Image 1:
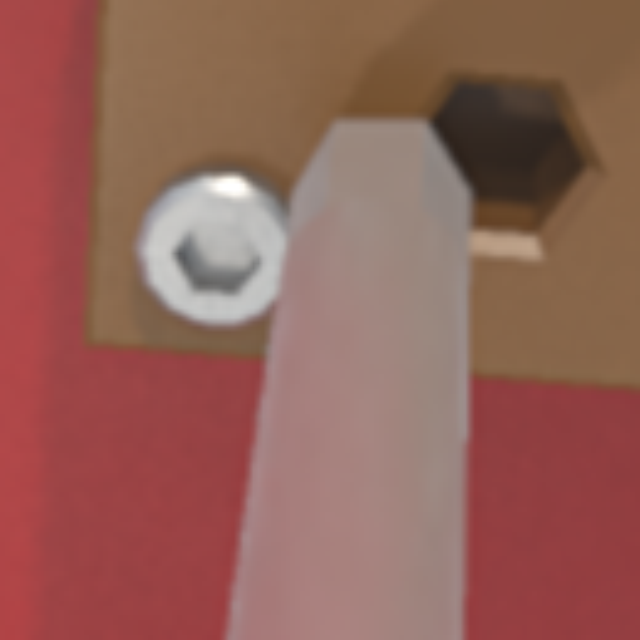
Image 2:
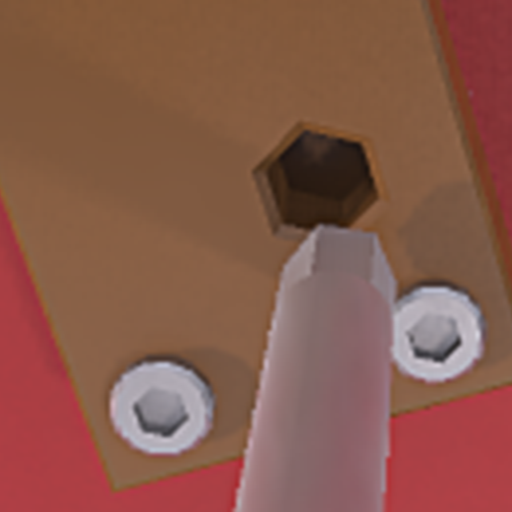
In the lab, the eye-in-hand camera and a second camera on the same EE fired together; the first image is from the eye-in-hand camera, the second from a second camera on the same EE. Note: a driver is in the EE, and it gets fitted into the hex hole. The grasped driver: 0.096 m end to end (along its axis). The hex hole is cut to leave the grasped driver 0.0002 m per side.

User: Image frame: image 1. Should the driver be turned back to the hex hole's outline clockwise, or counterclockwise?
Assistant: clockwise
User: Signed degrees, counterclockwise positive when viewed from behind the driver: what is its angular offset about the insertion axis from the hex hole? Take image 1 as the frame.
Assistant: +5
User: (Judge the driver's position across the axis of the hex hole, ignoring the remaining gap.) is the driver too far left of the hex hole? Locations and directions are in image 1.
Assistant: yes
